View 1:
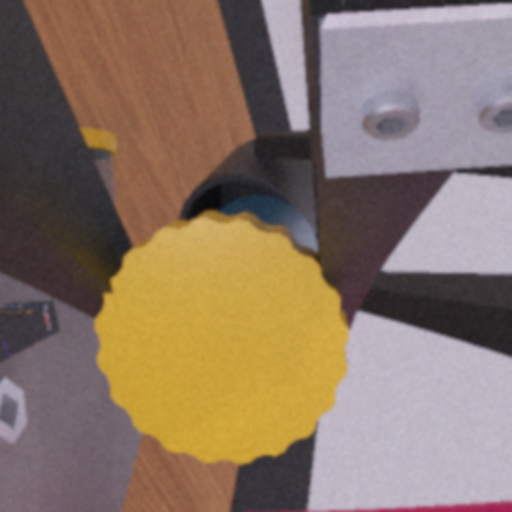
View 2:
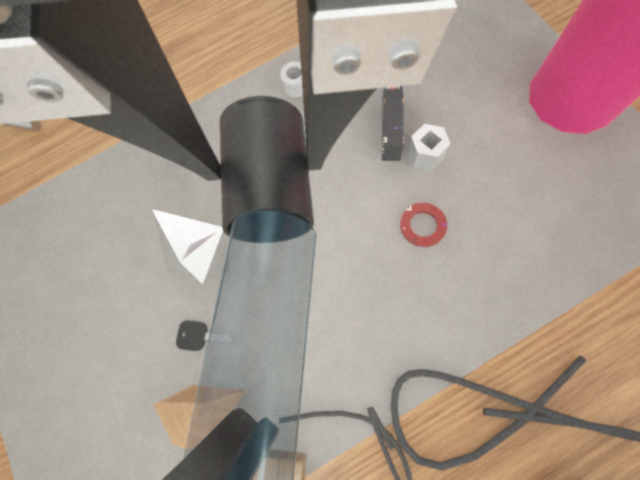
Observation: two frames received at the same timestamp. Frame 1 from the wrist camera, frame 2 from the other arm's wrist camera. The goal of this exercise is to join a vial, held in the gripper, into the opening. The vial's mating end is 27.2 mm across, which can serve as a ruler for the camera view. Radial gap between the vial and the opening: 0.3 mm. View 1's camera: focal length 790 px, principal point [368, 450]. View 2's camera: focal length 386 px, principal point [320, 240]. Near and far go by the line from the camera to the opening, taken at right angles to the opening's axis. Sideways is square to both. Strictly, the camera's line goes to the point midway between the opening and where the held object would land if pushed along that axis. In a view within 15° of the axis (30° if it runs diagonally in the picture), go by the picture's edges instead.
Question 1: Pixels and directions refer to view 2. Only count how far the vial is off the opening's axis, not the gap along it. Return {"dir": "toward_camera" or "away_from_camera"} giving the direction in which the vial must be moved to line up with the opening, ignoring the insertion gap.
{"dir": "away_from_camera"}

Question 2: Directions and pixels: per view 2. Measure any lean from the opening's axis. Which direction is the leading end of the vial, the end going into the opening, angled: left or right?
right

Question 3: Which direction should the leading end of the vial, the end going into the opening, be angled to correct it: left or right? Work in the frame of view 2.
left

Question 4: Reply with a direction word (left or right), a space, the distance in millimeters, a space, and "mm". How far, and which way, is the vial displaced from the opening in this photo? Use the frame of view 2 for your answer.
right 1.9 mm

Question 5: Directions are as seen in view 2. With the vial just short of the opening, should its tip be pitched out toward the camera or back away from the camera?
Out toward the camera

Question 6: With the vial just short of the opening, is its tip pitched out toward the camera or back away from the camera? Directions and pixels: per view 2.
Back away from the camera

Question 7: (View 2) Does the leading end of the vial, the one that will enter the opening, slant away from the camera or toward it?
away
